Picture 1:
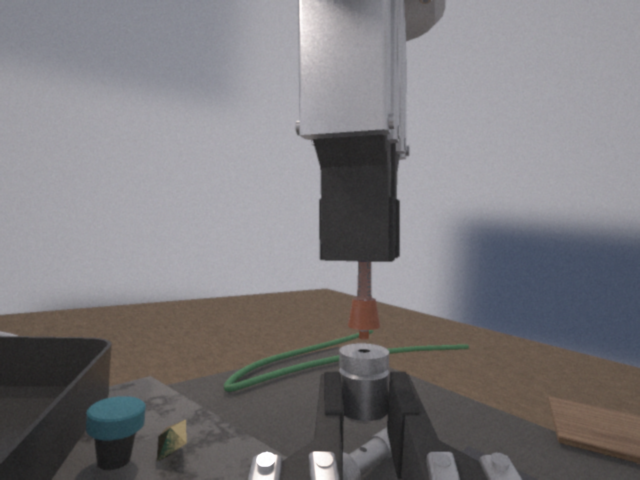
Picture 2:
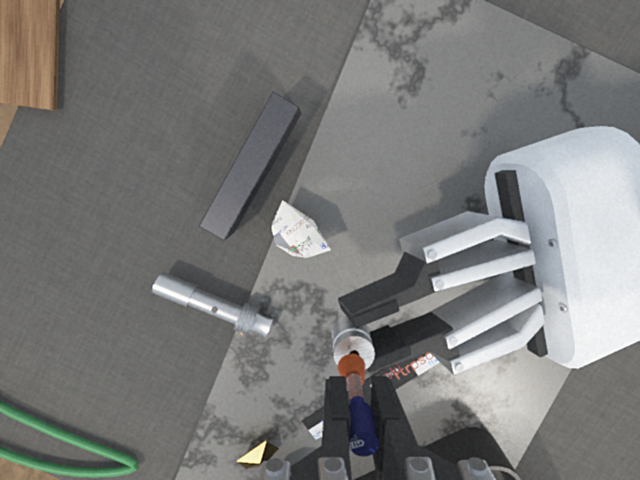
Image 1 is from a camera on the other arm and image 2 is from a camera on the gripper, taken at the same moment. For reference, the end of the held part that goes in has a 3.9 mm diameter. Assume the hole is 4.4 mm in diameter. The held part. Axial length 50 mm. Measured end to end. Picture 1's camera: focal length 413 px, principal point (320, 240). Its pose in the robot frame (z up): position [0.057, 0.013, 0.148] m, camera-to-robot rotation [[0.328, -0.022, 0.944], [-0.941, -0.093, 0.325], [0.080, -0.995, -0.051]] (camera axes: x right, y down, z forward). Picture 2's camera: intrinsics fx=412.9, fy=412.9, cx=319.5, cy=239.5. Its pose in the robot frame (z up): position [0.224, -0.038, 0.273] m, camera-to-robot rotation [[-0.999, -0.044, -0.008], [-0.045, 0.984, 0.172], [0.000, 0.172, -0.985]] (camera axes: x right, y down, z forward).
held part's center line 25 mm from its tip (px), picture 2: (356, 395)
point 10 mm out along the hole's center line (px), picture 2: (356, 367)
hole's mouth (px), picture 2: (354, 354)
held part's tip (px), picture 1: (363, 338)
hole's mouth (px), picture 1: (364, 350)
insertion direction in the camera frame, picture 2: [-0.01, -0.25, 0.97]
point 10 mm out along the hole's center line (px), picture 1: (364, 324)
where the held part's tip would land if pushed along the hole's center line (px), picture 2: (349, 355)
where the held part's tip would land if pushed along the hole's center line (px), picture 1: (363, 349)
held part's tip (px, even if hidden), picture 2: (350, 360)
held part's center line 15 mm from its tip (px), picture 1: (364, 298)
